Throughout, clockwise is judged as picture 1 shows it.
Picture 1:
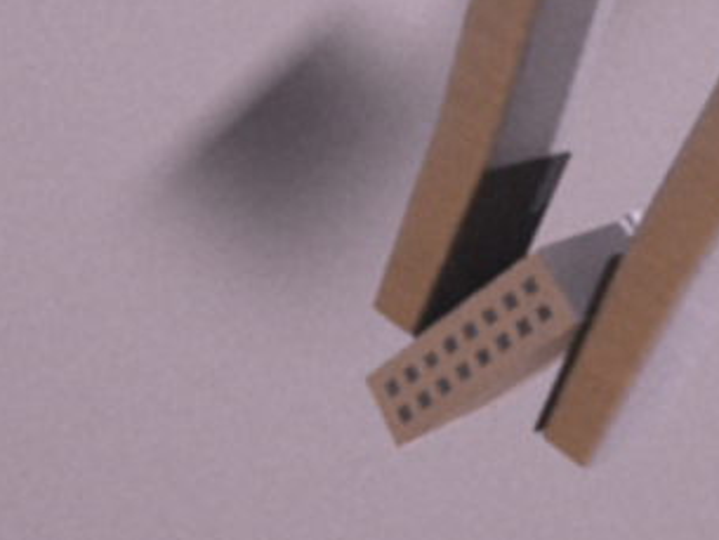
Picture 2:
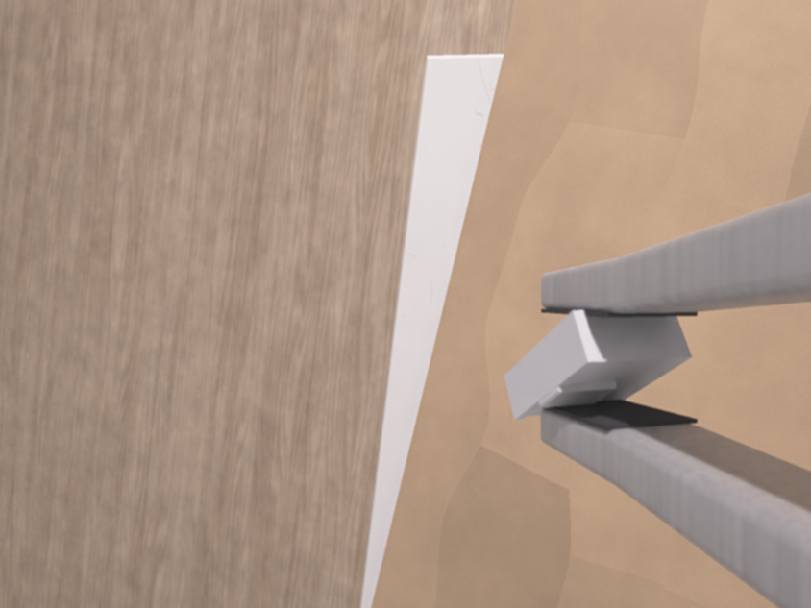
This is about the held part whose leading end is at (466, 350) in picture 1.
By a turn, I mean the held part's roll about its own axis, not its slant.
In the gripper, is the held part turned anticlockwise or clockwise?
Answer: Clockwise

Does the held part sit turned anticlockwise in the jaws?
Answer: No
